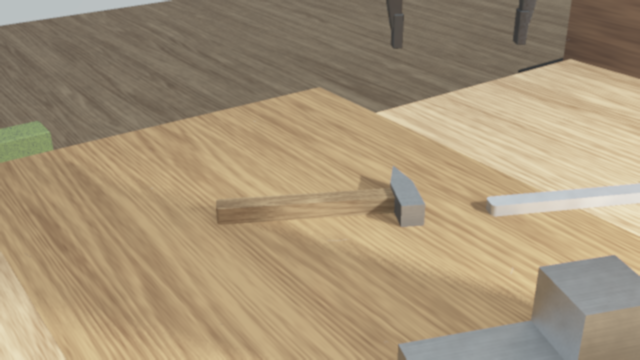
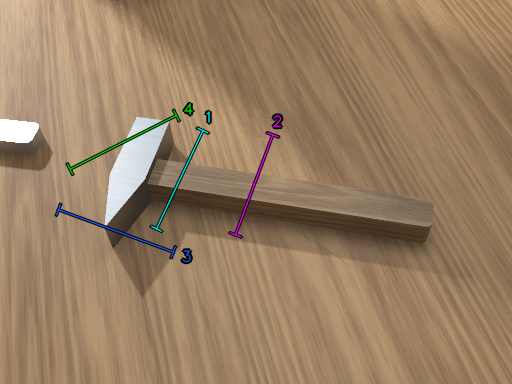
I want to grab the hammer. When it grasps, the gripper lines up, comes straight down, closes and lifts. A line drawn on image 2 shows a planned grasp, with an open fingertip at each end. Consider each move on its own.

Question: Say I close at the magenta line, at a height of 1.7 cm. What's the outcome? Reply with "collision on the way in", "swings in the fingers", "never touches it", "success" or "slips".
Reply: never touches it

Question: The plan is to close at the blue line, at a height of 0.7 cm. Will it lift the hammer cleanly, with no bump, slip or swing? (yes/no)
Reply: yes
